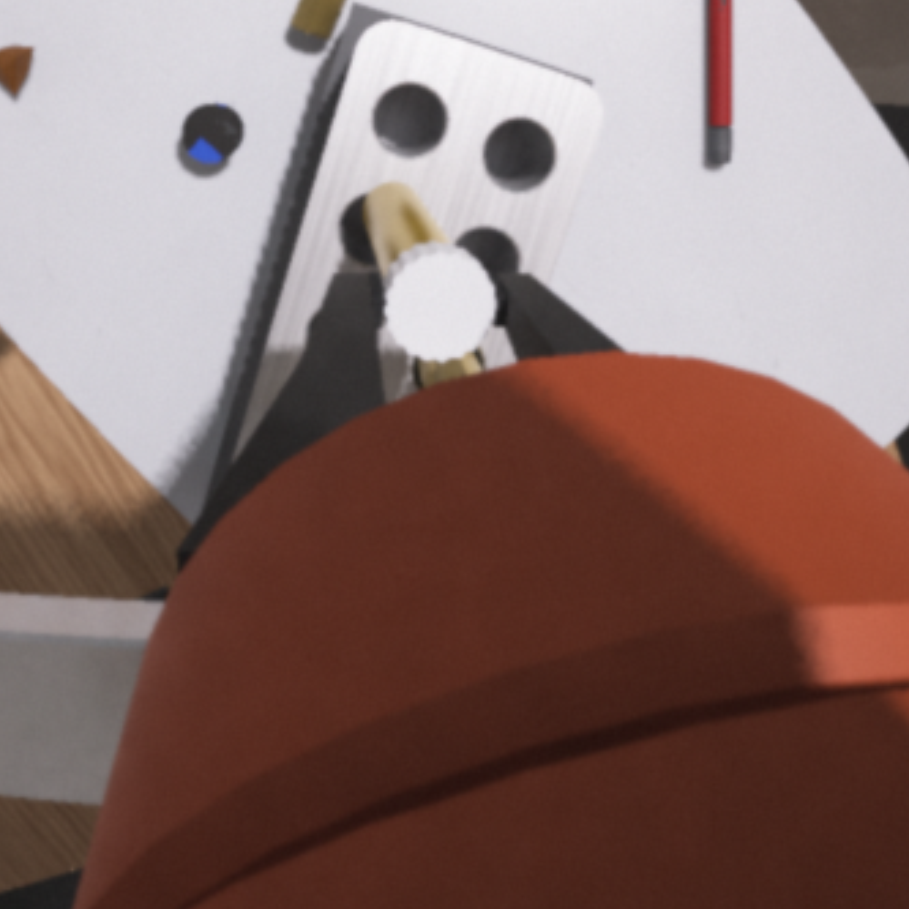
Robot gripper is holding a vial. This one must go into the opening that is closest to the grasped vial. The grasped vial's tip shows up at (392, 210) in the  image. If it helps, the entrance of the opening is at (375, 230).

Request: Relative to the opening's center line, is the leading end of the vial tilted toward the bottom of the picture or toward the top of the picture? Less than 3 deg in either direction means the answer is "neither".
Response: Up
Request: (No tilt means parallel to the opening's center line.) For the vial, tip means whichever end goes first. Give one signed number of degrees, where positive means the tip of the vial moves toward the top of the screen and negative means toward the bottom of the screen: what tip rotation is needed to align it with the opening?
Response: -4
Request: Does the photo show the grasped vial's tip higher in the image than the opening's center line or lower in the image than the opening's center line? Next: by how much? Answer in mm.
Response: Higher, 5.3 mm
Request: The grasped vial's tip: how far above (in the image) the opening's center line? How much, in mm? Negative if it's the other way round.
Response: +5.3
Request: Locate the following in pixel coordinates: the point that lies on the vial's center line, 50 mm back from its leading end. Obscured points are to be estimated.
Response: (414, 254)
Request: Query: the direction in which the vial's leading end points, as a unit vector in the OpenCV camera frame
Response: [-0.05, -0.26, 0.97]
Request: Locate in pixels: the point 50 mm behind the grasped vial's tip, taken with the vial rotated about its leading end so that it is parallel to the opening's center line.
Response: (403, 239)
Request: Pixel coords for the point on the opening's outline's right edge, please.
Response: (411, 230)
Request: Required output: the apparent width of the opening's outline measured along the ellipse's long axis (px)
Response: 73 px
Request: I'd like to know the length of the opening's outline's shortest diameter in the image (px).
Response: 71 px
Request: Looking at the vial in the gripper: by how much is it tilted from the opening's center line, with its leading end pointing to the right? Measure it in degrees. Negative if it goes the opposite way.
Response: -3
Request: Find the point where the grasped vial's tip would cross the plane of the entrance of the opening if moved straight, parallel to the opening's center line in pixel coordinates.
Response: (392, 210)
